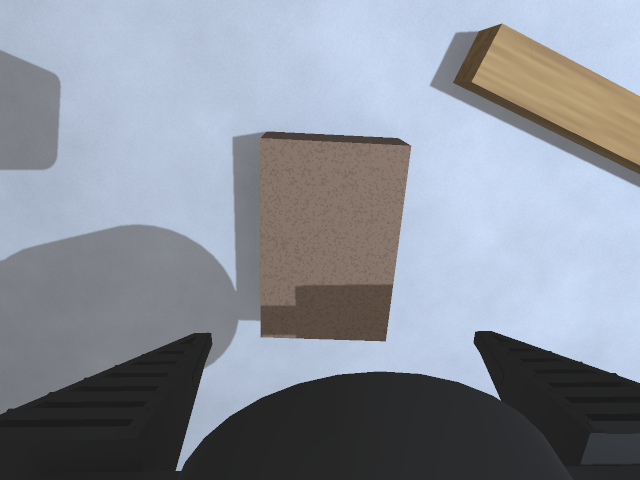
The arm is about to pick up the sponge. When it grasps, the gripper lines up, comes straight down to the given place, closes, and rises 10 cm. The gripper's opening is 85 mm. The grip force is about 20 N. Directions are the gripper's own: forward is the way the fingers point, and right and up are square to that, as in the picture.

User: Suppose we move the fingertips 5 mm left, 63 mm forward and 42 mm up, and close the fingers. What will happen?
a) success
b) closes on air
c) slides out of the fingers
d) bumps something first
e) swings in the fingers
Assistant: a

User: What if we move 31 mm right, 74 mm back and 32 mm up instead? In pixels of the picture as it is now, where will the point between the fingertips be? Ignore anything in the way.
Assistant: (637, 465)

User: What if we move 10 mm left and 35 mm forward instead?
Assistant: (313, 287)

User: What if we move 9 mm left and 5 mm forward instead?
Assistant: (315, 329)

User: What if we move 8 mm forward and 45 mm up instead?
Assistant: (345, 194)

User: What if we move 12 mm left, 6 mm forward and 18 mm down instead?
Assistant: (306, 370)

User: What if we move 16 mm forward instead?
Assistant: (340, 311)

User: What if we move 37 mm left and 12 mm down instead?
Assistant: (231, 370)

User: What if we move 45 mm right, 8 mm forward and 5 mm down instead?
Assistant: (471, 334)
